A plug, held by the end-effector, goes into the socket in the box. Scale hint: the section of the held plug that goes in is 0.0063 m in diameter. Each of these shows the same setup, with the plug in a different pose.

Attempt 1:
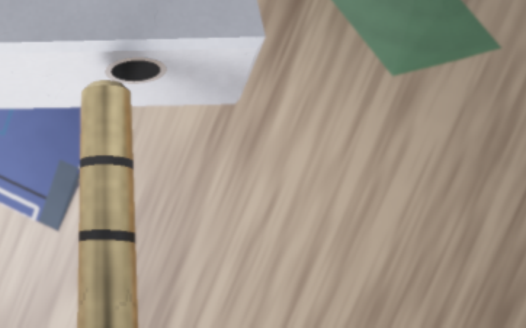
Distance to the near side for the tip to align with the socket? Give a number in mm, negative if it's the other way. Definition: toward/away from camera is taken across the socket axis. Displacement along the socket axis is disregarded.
-5.7

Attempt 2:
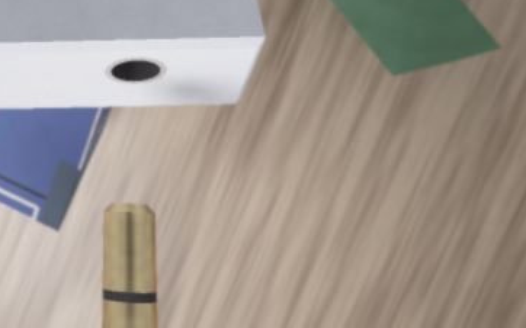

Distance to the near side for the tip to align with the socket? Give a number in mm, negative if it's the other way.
+2.5

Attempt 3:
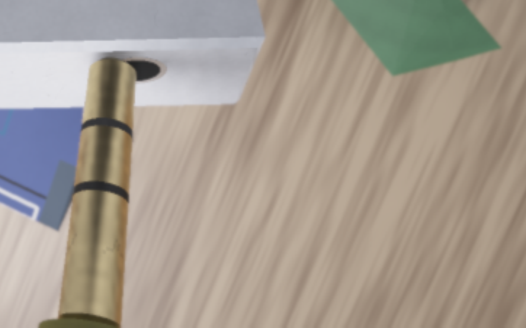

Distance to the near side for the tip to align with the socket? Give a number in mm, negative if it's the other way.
-3.3

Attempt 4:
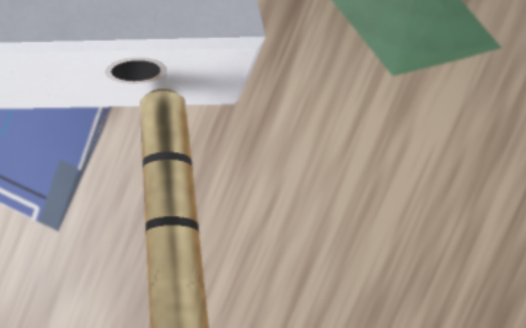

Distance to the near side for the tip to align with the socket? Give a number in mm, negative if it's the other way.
+3.5
